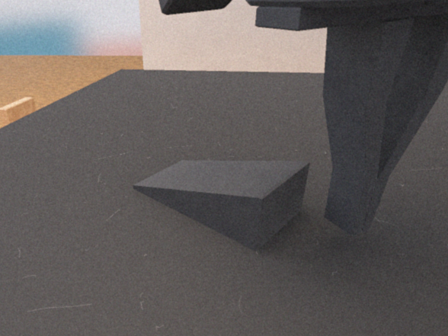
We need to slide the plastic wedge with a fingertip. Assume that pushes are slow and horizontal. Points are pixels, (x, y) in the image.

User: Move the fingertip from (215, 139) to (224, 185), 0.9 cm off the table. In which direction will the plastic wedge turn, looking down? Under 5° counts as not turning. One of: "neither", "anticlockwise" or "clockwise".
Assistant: anticlockwise
